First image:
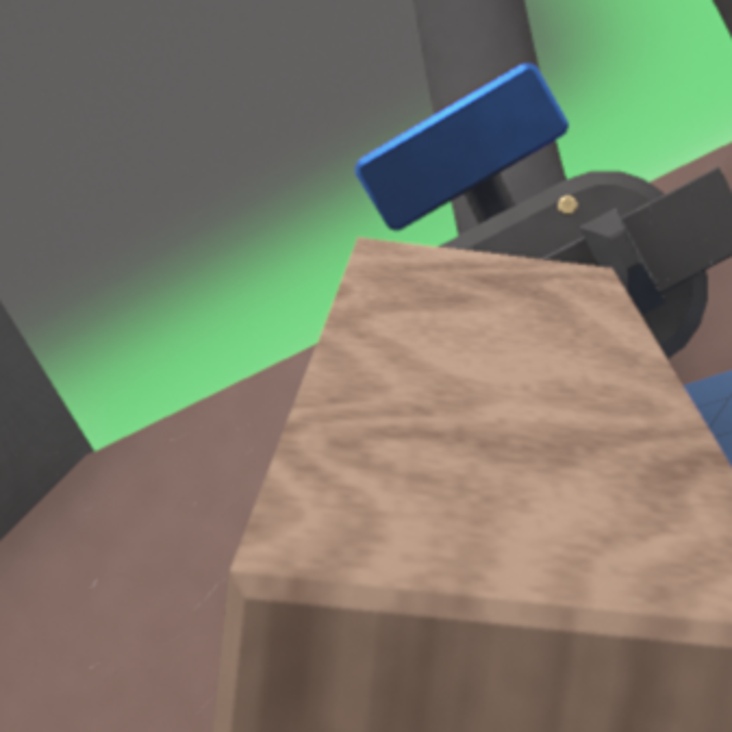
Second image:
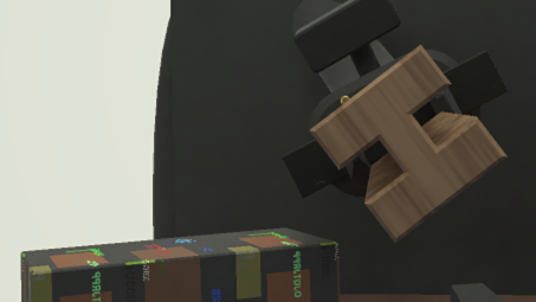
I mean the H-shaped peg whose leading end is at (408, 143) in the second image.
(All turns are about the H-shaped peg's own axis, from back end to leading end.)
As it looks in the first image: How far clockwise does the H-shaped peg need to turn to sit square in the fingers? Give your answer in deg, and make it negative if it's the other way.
-10
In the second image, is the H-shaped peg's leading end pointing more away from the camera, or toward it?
toward
